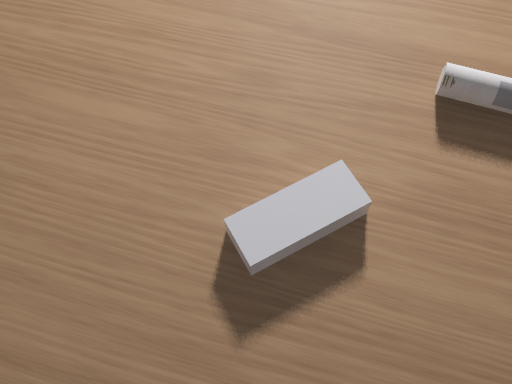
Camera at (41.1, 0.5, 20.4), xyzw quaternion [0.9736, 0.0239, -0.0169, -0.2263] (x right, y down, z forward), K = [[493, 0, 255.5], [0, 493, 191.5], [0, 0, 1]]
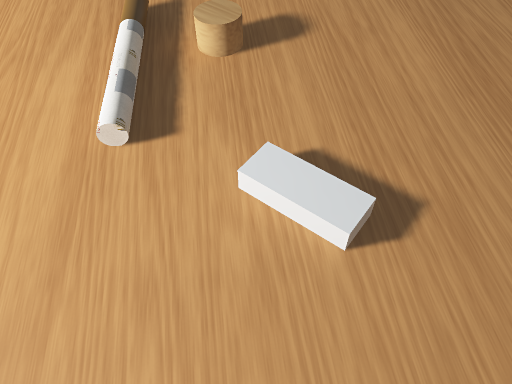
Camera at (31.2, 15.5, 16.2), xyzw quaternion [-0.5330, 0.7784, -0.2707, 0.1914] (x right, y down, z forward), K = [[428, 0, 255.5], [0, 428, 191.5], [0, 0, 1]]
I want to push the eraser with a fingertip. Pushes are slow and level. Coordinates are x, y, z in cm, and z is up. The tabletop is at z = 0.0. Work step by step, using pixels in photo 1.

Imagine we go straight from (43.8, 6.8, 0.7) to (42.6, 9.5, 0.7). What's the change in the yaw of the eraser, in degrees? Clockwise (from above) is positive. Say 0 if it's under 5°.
Center of mass: (297, 216)
Path: (341, 268) to (312, 208)
Looking along the push, its line passes 0.7 cm right of the center of mass.
Pushing on the right turns it counterclockwise.
Answer: -22
